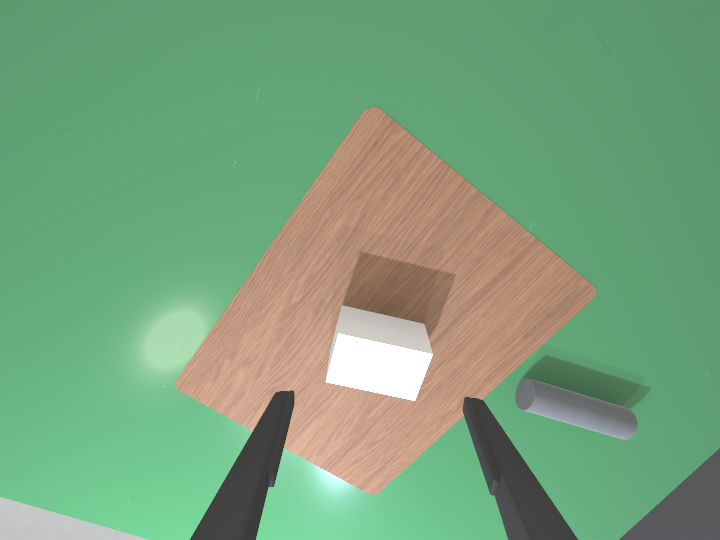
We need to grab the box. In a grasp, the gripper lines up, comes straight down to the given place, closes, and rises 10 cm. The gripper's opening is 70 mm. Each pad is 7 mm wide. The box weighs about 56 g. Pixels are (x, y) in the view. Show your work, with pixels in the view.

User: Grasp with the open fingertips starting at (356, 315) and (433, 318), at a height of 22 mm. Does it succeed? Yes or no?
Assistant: Way in: a finger hits the box at (348, 335).
Answer: No
